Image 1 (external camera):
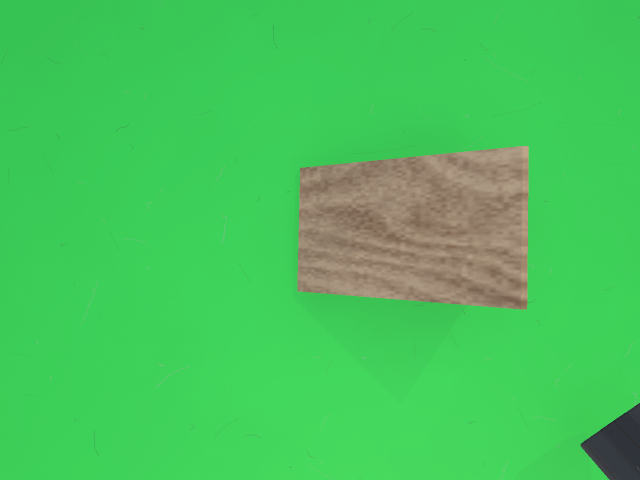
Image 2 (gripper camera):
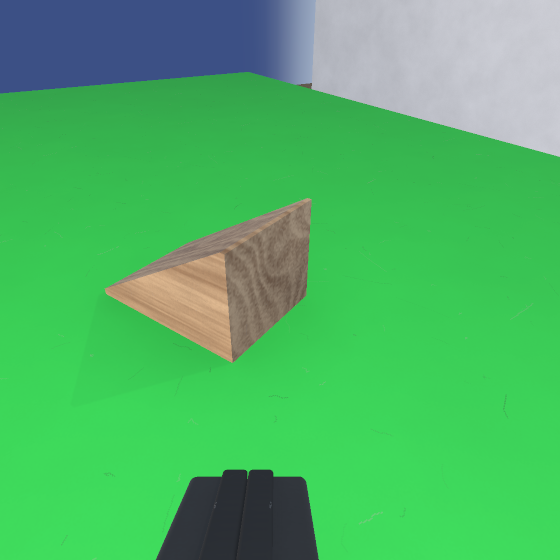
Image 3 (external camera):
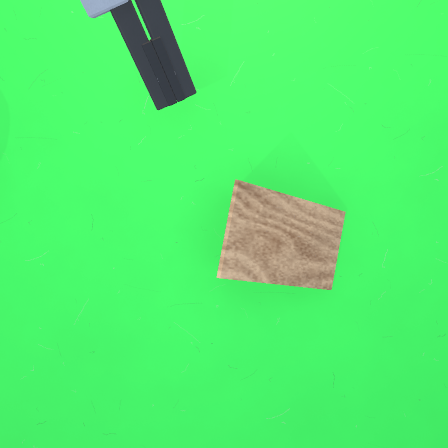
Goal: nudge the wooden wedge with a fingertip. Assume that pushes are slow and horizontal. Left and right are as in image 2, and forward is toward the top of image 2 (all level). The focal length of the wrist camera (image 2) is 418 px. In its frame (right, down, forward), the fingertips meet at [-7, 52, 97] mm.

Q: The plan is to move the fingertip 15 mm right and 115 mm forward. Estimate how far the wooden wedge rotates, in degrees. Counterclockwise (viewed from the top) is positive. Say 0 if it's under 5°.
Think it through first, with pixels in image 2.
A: The push goes from [248, 503] to [296, 250].
In image 2, it goes mostly up.
The center of mass is at [222, 273]. Projected to the push's height, it's at [221, 264].
The push's line passes right of the center of mass.
Pushing up, right of the center of mass, turns it counterclockwise.
Answer: 18

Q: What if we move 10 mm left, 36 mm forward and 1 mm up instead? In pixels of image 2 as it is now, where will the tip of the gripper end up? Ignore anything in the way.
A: [221, 381]
